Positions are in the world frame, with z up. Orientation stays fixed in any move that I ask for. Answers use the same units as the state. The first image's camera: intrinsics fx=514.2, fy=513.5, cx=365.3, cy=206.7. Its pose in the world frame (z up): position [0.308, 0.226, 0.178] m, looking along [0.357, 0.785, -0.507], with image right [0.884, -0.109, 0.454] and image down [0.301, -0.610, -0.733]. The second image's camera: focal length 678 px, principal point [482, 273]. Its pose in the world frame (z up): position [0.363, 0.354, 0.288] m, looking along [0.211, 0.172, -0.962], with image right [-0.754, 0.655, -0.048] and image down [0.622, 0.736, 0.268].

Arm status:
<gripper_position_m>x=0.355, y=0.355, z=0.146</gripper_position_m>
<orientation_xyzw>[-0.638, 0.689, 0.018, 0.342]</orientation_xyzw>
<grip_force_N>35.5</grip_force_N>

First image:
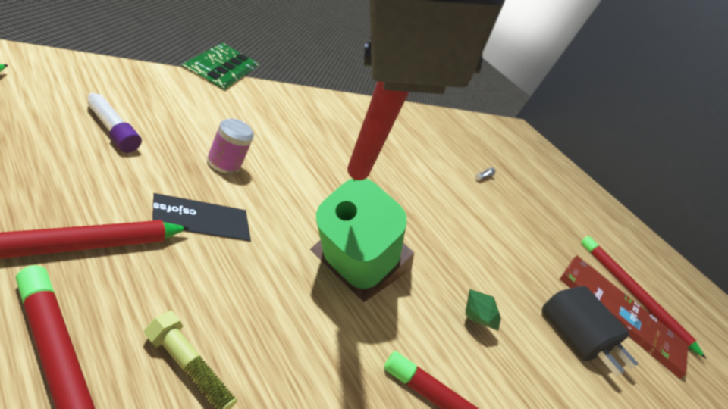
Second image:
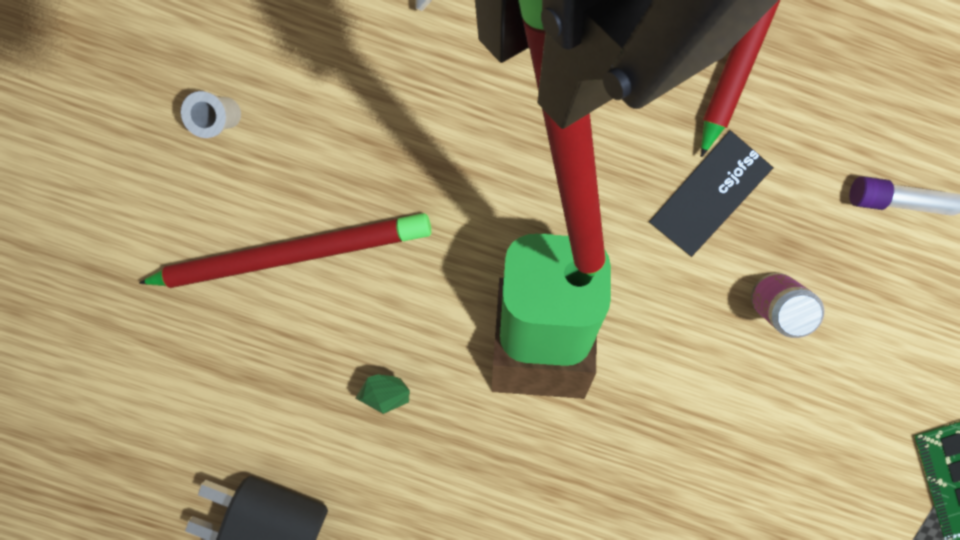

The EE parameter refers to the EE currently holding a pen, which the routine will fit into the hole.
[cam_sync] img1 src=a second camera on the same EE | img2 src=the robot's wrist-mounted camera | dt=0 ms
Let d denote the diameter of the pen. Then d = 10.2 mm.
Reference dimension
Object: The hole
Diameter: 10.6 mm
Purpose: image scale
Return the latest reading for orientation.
[-0.638, 0.689, 0.018, 0.342]

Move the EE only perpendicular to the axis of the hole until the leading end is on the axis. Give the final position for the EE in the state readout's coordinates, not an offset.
x=0.352, y=0.349, z=0.141

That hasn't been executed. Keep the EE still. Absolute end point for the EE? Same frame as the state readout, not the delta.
x=0.355, y=0.355, z=0.146
